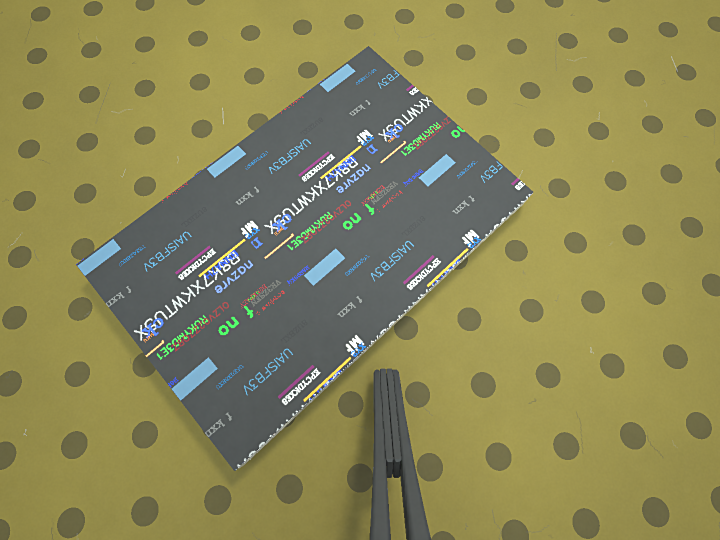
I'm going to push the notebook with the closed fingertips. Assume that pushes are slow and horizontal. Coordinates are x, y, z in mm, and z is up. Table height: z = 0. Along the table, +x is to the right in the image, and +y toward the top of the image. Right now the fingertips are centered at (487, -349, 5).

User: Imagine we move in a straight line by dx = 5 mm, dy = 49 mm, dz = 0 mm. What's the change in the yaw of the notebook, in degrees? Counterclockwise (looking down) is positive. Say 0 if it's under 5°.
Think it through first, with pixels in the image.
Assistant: The push goes from (385, 376) to (395, 247).
In the image, it goes mostly up.
The center of mass is at (312, 233).
The push's line passes right of the center of mass.
Pushing up, right of the center of mass, turns it counterclockwise.
Answer: 18
